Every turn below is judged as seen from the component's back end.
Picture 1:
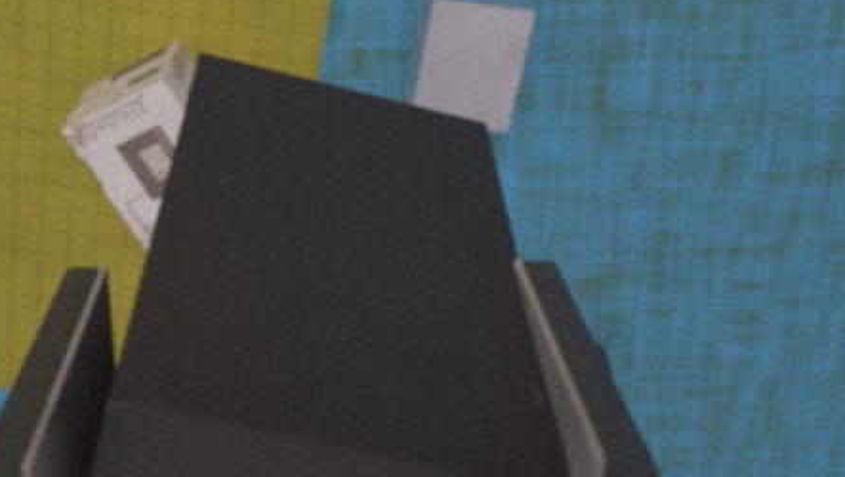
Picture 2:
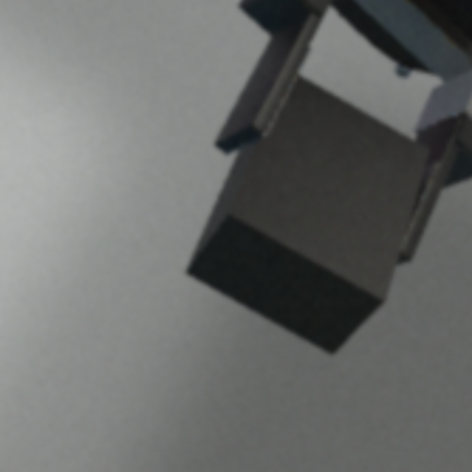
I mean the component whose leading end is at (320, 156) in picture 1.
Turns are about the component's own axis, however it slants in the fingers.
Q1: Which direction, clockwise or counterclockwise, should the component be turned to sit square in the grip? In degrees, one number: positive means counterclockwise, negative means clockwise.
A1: 16
